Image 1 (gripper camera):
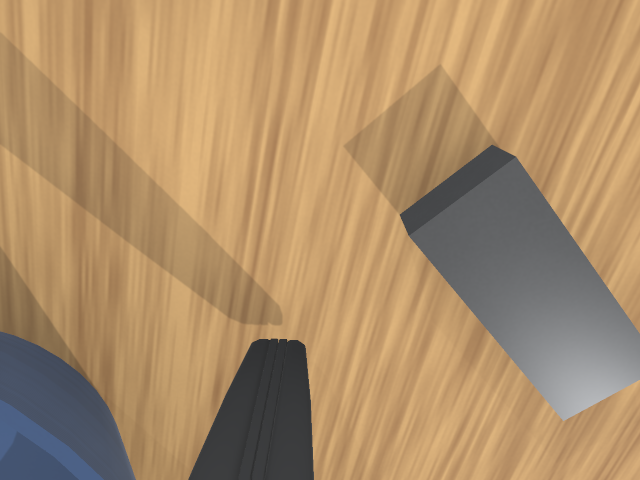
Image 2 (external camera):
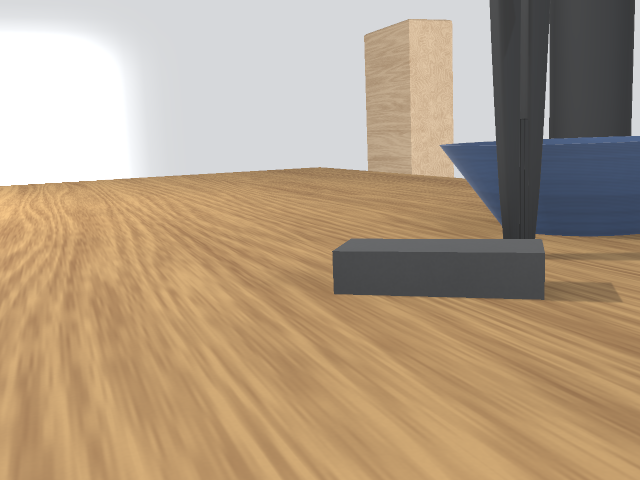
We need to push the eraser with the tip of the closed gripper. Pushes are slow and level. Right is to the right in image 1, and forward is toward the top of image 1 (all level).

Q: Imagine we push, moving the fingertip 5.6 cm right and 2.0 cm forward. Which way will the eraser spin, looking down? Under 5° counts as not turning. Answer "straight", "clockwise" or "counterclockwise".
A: clockwise

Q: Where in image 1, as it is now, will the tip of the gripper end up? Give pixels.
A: (557, 264)

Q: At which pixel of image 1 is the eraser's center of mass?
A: (529, 289)

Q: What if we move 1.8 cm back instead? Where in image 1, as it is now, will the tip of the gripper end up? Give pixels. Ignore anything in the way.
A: (281, 408)

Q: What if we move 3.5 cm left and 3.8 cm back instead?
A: (147, 470)

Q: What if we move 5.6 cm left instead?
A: (29, 341)
